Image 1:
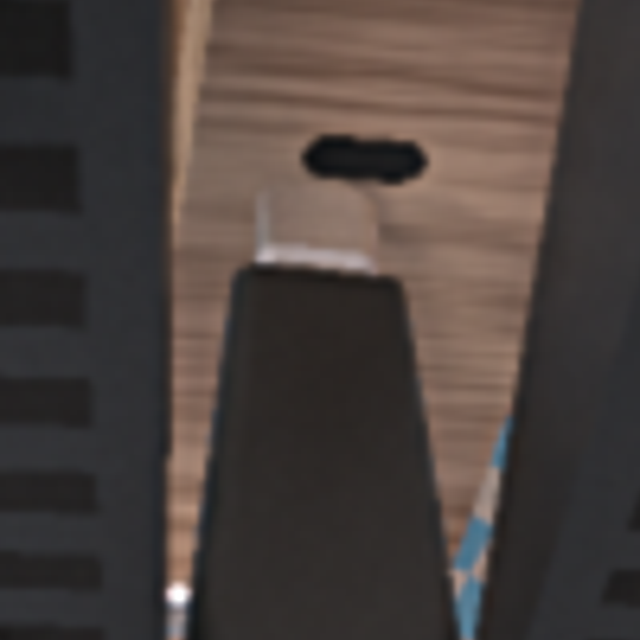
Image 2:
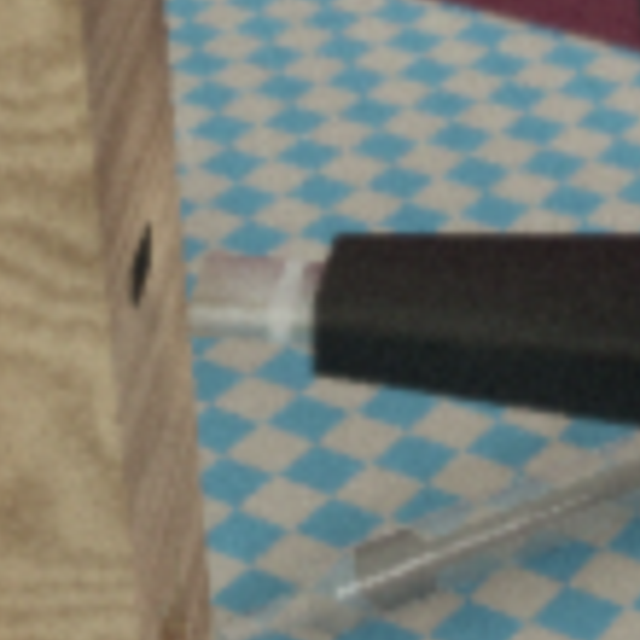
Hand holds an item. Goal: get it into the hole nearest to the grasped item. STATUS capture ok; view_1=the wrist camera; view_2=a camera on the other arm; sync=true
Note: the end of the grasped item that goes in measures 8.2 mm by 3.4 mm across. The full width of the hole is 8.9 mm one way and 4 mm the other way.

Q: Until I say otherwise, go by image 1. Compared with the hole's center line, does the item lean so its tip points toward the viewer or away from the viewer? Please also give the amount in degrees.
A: Toward, 1°
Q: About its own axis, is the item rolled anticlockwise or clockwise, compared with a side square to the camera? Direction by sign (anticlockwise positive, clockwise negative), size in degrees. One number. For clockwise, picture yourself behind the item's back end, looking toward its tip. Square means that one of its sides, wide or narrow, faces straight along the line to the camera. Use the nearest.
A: -9
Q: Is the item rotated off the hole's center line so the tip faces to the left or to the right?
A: Right
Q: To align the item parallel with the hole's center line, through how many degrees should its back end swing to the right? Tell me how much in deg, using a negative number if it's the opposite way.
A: 4
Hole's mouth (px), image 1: (364, 159)
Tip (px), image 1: (315, 204)
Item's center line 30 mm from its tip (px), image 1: (318, 559)
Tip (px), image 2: (199, 293)
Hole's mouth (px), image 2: (141, 266)
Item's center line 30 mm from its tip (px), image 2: (622, 327)
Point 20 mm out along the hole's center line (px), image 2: (416, 272)
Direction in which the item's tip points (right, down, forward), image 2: [-0.98, -0.07, 0.16]
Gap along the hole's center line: 4.9 mm
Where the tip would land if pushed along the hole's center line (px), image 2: (132, 291)
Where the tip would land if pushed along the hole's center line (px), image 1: (310, 154)
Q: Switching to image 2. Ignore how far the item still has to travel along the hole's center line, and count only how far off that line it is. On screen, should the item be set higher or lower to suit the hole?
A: higher
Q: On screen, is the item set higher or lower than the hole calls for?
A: lower
